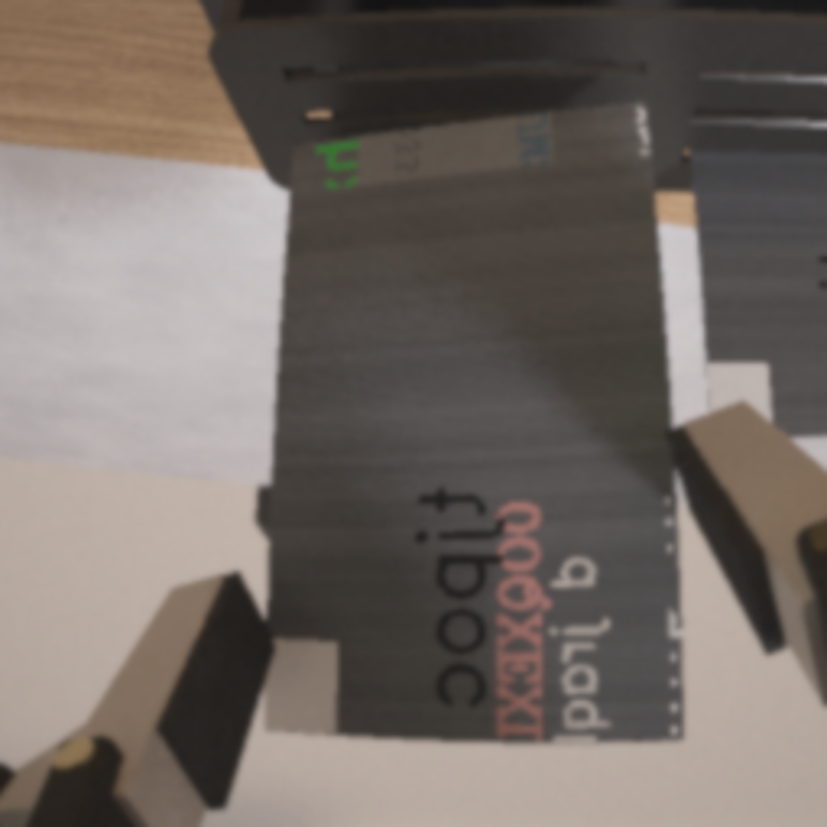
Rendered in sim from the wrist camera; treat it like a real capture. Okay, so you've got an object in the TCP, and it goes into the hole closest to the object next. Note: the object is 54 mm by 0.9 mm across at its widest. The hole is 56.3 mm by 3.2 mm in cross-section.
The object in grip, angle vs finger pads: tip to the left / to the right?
right

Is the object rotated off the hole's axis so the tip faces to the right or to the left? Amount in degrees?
2 degrees left

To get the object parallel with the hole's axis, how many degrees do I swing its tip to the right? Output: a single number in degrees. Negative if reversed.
+2
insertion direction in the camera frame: [0.04, -0.92, 0.39]

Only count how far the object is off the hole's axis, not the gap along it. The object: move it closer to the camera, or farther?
Farther

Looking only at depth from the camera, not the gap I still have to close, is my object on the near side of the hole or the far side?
It's on the near side.

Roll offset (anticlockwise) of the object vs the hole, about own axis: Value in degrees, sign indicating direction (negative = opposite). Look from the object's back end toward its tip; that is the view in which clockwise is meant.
+9
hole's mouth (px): (462, 69)
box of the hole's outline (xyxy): [284, 62, 644, 81]
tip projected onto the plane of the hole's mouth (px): (466, 63)
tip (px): (463, 123)
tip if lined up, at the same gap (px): (459, 129)
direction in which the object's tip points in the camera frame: [0.00, -0.94, 0.34]

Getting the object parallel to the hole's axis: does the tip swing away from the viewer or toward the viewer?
away

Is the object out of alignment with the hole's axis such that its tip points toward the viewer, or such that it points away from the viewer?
toward
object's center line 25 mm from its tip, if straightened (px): (456, 277)
